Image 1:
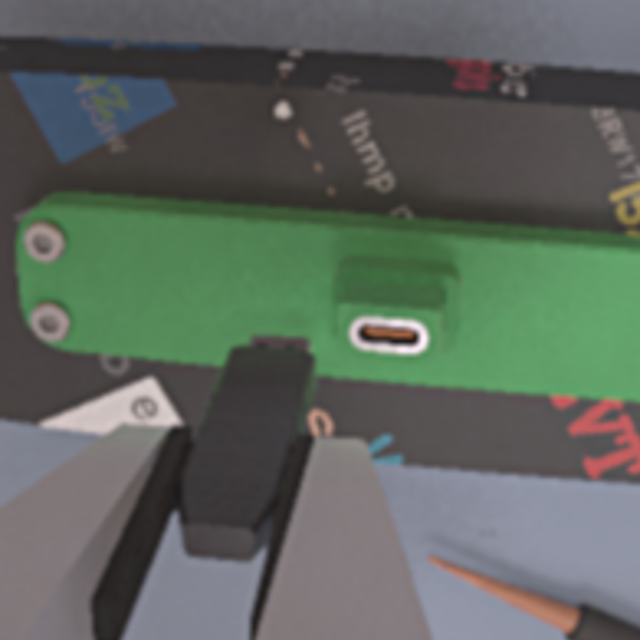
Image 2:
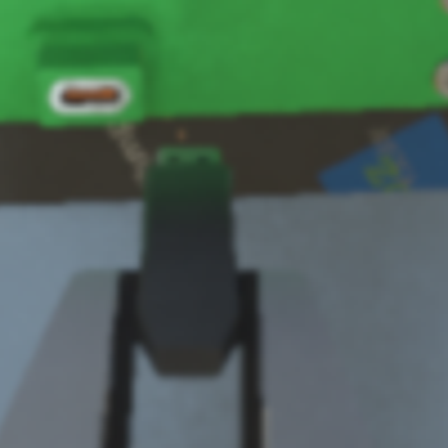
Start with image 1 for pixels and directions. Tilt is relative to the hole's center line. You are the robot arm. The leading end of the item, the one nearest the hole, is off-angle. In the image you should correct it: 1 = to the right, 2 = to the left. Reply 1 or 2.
1
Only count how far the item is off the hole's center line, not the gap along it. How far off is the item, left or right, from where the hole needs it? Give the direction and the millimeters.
13.2 mm left
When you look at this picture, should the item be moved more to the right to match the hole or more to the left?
right
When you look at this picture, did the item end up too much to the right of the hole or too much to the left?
left
